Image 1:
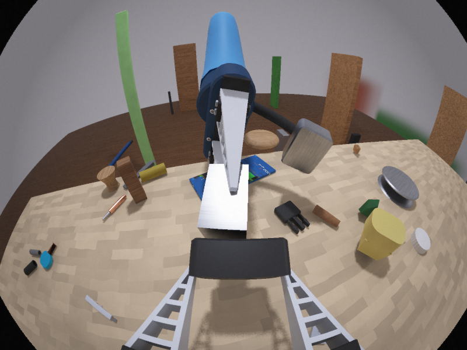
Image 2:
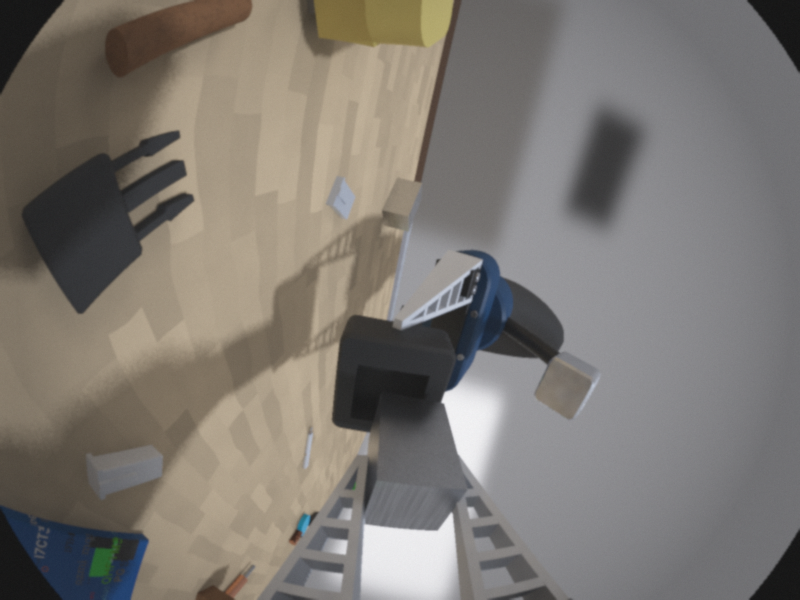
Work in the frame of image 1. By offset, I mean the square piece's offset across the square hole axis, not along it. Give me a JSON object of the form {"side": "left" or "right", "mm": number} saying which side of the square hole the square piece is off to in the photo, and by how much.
{"side": "left", "mm": 7.4}
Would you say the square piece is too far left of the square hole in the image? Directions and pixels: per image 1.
Yes
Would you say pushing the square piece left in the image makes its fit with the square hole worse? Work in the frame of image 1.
Yes
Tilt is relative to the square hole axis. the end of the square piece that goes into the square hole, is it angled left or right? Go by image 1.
left
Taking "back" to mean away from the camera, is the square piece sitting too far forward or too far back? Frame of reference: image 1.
too far forward
